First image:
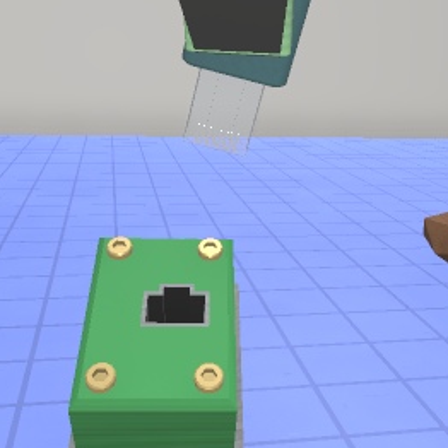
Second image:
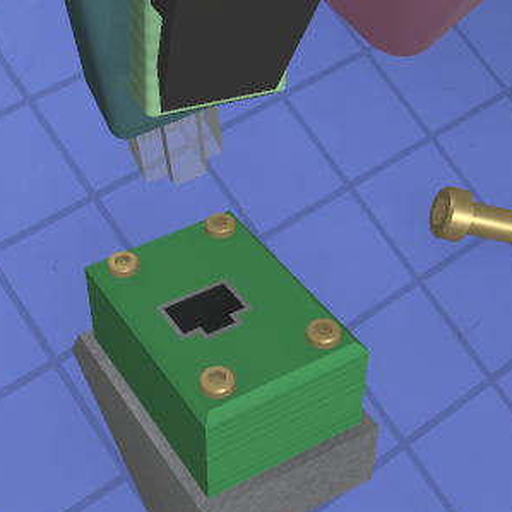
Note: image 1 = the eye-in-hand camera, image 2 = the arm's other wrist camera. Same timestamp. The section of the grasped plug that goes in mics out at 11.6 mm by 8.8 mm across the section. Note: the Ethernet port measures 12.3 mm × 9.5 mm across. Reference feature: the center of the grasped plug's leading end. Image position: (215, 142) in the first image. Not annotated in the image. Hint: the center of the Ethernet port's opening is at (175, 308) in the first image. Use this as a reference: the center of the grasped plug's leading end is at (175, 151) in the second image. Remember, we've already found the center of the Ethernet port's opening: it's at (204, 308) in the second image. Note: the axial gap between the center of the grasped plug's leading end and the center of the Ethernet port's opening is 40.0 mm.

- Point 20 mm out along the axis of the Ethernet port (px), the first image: (174, 243)
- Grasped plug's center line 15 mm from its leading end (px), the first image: (235, 66)
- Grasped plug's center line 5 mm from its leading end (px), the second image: (172, 130)
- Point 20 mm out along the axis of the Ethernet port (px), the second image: (200, 219)
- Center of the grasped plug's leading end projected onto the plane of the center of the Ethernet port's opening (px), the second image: (186, 347)
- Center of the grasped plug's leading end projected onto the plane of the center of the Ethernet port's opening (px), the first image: (210, 284)
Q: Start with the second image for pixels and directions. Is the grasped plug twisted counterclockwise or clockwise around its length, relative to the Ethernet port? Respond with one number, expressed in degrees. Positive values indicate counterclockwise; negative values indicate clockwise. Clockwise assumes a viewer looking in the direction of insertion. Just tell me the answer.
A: -8
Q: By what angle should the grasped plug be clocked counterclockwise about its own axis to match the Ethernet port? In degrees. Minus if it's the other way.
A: 8
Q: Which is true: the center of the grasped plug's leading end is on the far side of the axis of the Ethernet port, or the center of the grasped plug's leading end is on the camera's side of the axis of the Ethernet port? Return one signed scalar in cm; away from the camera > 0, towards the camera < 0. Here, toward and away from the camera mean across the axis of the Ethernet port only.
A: -0.9
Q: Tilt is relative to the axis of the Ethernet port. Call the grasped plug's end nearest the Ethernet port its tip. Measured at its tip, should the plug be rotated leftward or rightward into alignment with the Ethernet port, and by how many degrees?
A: Leftward, 3°
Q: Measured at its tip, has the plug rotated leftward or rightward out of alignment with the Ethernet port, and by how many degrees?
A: Rightward, 3°
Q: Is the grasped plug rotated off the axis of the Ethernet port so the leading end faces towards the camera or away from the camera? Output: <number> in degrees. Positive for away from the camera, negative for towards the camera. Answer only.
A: 19
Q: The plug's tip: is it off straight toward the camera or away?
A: Away, by 19°.
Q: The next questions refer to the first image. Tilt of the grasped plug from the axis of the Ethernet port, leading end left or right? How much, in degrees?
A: Left, 12 degrees
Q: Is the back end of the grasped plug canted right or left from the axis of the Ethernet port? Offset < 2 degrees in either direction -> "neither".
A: Right
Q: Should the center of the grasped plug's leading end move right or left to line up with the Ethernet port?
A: Left
